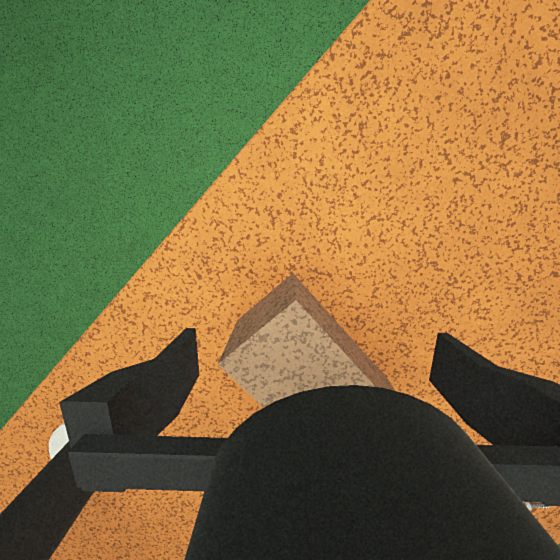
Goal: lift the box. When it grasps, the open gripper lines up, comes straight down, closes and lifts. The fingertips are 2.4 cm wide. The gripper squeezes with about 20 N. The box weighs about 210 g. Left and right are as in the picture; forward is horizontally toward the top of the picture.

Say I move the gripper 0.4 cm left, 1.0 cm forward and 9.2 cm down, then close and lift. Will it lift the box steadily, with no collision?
No

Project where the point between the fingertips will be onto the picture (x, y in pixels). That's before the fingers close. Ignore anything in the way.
[296, 280]

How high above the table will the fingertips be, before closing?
4.1 cm

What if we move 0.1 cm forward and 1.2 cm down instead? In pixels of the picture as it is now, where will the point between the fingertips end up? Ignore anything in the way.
[311, 340]

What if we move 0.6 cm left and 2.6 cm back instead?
[299, 403]

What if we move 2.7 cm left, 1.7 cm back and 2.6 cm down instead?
[260, 356]

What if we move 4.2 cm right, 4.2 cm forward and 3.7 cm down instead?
[388, 248]

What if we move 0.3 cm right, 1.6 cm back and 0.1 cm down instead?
[318, 385]

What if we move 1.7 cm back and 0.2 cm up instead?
[313, 390]

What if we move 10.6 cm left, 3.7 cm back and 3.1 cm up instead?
[34, 485]

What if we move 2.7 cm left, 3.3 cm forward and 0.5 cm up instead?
[249, 285]
